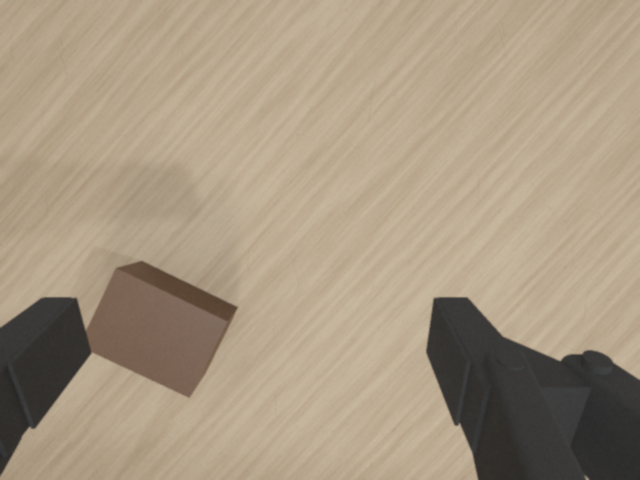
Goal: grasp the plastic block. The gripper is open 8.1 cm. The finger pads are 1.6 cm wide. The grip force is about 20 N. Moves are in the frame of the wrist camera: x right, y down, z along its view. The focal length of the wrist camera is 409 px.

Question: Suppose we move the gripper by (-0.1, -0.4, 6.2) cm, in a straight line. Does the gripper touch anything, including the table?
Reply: No

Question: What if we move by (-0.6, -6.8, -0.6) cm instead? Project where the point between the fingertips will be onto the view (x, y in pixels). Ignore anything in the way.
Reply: (226, 22)

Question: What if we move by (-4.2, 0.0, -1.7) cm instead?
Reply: (29, 344)

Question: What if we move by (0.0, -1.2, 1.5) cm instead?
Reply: (267, 270)
